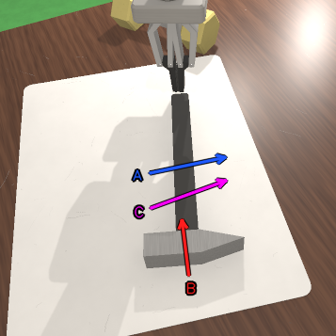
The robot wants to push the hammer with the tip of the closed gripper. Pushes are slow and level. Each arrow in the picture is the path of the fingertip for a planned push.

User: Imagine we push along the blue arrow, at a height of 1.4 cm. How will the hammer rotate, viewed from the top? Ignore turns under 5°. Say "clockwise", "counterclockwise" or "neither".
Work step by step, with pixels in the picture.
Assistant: The push goes from (150, 173) to (225, 157).
In the picture, it goes mostly right.
The center of mass is at (184, 235).
The push's line passes above the center of mass.
Pushing right, above the center of mass, turns it clockwise.
Answer: clockwise
